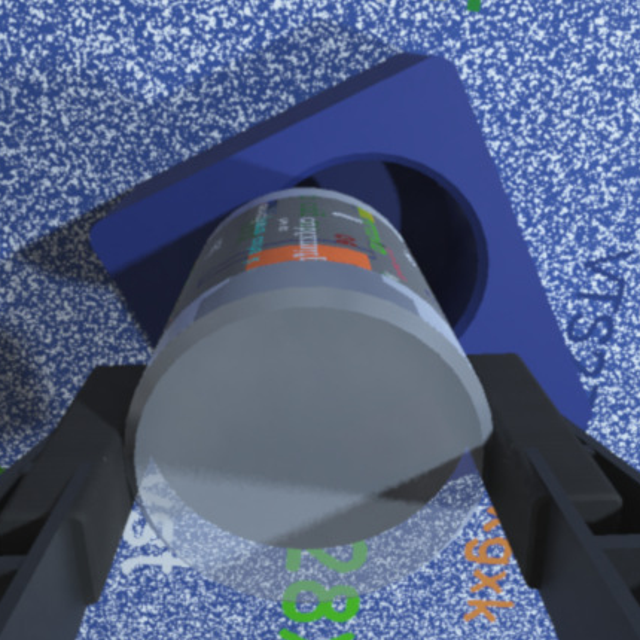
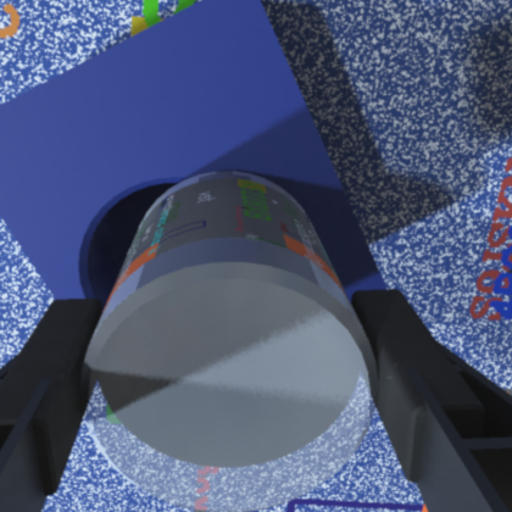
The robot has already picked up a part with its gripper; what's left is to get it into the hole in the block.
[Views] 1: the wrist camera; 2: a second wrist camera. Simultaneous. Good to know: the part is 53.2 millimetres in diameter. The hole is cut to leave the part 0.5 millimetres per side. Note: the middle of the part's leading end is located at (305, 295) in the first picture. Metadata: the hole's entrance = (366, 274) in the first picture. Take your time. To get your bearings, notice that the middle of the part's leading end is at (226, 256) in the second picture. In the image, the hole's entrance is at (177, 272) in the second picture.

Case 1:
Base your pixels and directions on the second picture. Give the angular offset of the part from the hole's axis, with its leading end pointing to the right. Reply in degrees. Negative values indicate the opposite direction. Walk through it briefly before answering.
Leading end at (226, 256)
50 mm back along its center line: (229, 360)
If it were straight, that would be at (228, 357)
The difference has a component of 0.3 px to the right
At about 5.0 px/mm, that's 0.3 / 5.0 = 0.1 mm
Its rear end leans asin(0.1 / 50) = 0° that way
So: 0
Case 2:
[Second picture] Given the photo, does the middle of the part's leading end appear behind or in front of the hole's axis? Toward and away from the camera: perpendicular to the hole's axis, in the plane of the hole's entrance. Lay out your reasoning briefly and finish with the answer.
The second picture: leading end at (226, 256), hole at (177, 272)
The first picture: leading end at (305, 295), hole at (366, 274)
Let g be the gap along the axis, d the offset away from the second picture's camera, and s the offset to the right in the second picture
s ≈ 14.0 mm
In the second picture it looks -6.9 mm out along the axis: 0.43 g + 0.9 d - 0.1 s = -6.9
In the first picture it looks 0.8 mm out along the axis: 0.38 g - 0.86 d - 0.35 s = 0.8
Solving: g = 0.6 mm, d = -6.4 mm
So: in front
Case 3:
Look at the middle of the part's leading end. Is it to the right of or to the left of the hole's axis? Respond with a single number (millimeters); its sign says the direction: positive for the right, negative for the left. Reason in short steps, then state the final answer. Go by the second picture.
Leading end at (226, 256), hole at (177, 272)
Gap along the axis ≈ 0.4 mm
Pushed straight in, it lands at (226, 256)
Its miss has a component of 47.3 px to the right
Scale that way ≈ 3.38 px/mm
Offset = 47.3 / 3.38 = 14.0 mm
So: 14.0
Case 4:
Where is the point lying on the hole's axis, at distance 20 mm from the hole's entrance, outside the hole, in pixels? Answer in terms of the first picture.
(376, 309)
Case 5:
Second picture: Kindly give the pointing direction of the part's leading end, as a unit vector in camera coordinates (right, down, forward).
[-0.02, -0.30, 0.95]
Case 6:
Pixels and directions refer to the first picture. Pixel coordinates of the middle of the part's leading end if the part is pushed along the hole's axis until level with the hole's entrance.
(305, 294)
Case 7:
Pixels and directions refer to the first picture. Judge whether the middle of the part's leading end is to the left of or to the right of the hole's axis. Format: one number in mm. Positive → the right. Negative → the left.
-15.1
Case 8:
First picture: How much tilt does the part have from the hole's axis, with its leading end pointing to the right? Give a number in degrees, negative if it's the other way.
0
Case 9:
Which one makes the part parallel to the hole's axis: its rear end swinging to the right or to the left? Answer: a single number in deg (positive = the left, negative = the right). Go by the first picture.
0
